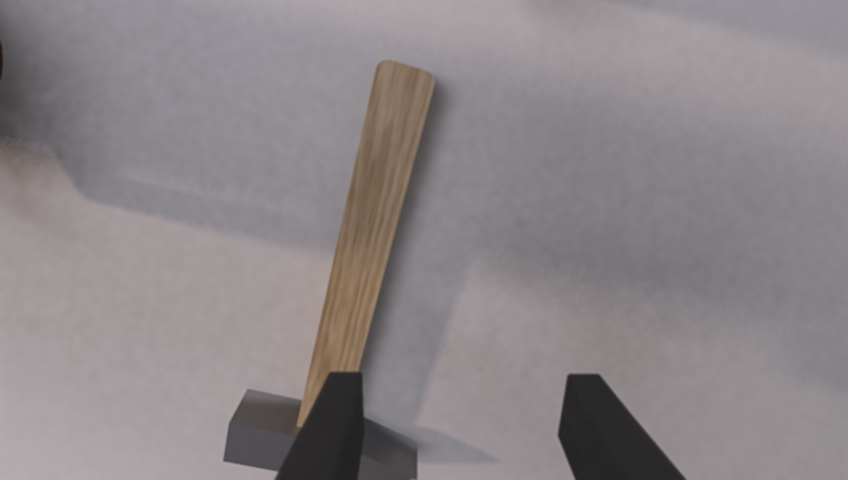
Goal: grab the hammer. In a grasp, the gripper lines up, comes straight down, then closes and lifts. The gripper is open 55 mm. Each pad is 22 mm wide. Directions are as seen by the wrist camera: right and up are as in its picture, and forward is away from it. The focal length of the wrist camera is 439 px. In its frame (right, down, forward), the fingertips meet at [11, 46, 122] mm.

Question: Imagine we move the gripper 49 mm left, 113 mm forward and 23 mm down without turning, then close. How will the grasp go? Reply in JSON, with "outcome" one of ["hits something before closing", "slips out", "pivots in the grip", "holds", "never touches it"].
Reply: {"outcome": "holds"}
